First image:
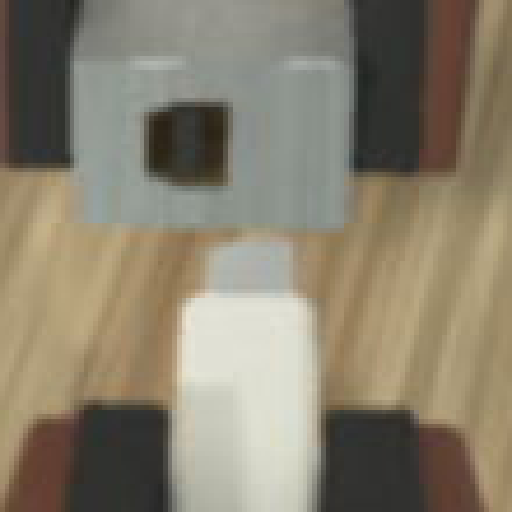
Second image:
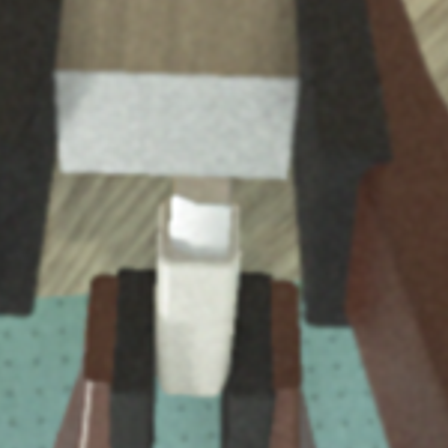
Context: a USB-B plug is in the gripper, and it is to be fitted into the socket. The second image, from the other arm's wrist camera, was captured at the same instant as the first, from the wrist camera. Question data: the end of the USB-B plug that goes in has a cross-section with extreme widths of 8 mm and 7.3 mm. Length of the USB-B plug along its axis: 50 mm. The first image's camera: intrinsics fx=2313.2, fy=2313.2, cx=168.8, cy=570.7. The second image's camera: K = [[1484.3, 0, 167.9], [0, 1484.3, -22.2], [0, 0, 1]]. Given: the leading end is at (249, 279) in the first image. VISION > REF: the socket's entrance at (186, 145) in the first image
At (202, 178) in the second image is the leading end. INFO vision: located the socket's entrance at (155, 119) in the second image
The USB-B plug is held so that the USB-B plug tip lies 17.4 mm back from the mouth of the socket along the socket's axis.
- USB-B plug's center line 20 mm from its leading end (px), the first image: (246, 401)
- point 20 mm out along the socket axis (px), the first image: (179, 237)
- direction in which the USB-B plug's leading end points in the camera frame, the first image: [0.04, -0.59, 0.81]
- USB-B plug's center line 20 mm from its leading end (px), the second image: (197, 261)
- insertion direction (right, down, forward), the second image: [0.02, -0.71, -0.71]
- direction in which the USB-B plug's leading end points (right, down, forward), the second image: [0.02, -0.67, -0.74]
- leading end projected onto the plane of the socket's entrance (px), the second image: (207, 88)
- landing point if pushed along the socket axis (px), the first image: (250, 197)
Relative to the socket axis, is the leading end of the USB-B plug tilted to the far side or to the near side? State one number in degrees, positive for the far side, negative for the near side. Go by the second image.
-3
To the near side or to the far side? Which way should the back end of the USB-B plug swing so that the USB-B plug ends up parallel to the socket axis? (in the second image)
near side
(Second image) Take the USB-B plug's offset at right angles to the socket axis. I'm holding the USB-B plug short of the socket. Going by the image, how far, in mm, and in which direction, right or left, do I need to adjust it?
5.9 mm, left
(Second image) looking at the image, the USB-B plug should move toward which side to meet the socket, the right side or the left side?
the left side
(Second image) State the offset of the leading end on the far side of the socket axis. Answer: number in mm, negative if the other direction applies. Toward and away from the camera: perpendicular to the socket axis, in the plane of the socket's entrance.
5.1
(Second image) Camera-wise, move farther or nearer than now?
Nearer
